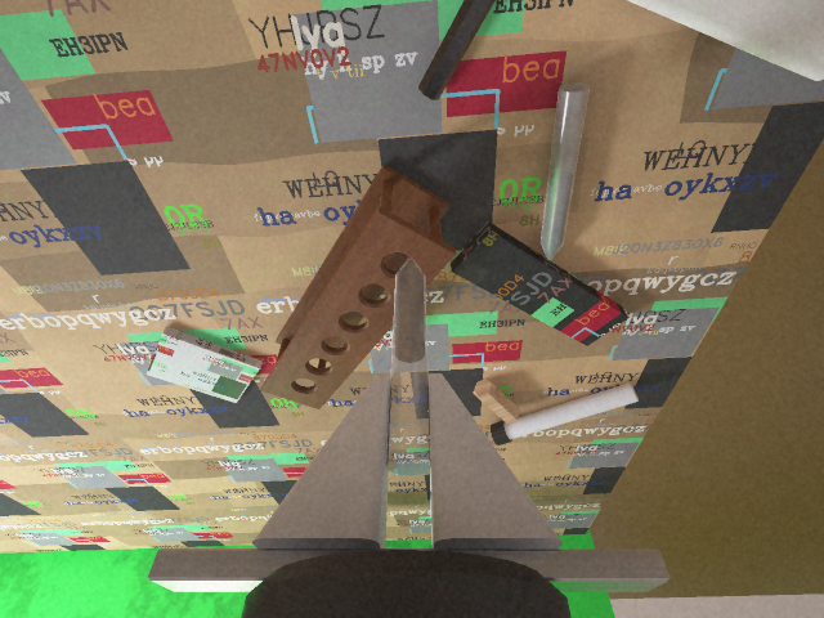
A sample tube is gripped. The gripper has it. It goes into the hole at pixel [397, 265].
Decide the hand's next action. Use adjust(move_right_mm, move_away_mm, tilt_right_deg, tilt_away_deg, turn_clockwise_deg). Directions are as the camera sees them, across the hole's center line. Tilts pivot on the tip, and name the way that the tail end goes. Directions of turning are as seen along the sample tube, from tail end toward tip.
adjust(-5.4, 8.9, 0, -2, 0)
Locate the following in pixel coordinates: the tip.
(410, 260)
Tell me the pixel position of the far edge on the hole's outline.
(397, 277)
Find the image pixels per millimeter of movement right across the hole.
2.3
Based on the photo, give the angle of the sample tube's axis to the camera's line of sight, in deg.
39°
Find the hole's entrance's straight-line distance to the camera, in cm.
18.1 cm
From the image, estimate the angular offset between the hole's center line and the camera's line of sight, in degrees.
38°
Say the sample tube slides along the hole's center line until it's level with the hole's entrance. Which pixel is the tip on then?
(410, 249)
